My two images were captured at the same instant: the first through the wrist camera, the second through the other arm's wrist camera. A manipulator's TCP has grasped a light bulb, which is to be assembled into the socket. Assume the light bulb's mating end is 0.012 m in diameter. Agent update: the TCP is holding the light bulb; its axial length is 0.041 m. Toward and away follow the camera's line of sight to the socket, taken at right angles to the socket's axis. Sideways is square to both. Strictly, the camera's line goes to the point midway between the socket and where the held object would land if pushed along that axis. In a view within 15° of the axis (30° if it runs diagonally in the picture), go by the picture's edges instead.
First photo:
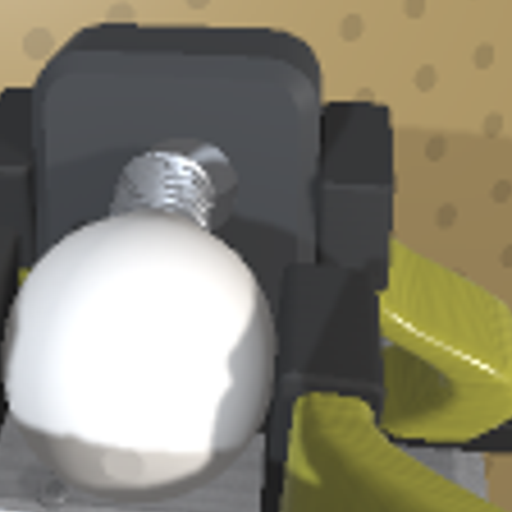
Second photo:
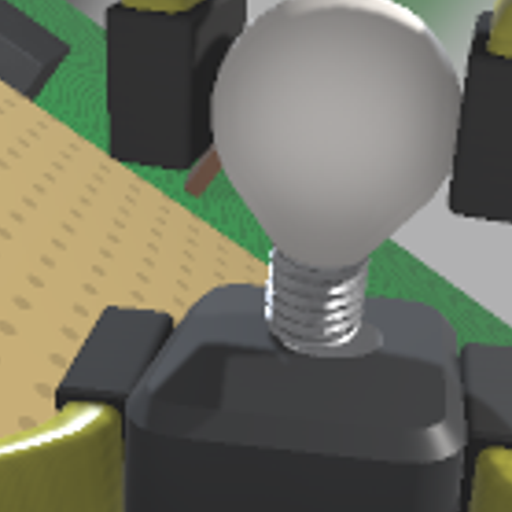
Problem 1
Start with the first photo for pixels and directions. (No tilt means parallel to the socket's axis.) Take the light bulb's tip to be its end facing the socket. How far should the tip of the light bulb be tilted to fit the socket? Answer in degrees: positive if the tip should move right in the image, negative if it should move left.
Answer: +8°

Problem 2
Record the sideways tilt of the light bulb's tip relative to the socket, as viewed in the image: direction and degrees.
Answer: Left, 8°

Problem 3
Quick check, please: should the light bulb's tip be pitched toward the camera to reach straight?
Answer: No

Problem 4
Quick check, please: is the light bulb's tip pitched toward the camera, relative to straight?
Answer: Yes
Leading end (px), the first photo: (165, 189)
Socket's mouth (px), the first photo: (185, 187)
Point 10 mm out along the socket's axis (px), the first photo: (173, 221)
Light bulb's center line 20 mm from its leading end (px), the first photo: (148, 300)
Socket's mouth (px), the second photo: (330, 334)
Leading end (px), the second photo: (312, 321)
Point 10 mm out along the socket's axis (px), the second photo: (335, 257)
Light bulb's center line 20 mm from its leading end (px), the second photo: (329, 178)
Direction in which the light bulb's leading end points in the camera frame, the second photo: [-0.11, 0.89, 0.44]
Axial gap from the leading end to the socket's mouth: 1 mm
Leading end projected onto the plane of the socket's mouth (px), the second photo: (311, 331)
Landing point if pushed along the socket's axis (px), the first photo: (167, 185)
